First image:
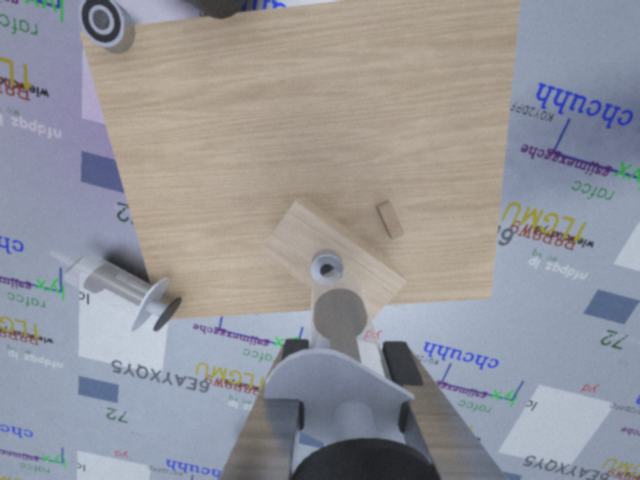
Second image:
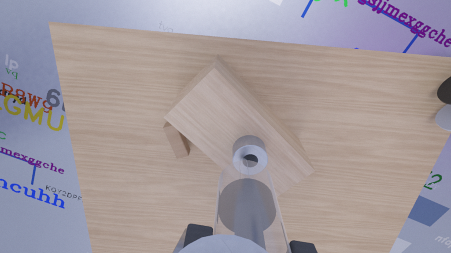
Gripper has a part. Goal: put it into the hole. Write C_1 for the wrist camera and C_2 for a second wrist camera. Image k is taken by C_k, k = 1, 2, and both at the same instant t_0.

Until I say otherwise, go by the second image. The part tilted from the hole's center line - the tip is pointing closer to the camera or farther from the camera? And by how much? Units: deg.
farther, 5.5°
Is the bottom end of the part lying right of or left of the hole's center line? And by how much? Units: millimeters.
left, 4 mm
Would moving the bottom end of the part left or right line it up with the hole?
right
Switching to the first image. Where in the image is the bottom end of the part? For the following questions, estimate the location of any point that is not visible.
(334,272)
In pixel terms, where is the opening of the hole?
(327,270)
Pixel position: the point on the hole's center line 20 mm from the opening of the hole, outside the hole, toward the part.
(327,286)
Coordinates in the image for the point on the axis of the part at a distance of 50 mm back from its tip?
(343,339)
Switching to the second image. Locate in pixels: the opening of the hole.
(250,160)
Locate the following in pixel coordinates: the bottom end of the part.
(243,161)
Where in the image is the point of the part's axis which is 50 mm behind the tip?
(248,232)
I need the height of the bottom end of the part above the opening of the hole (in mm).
2 mm
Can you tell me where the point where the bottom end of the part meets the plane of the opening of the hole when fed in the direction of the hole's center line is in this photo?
(243,159)
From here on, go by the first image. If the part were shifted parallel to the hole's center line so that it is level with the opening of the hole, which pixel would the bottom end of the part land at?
(333,271)
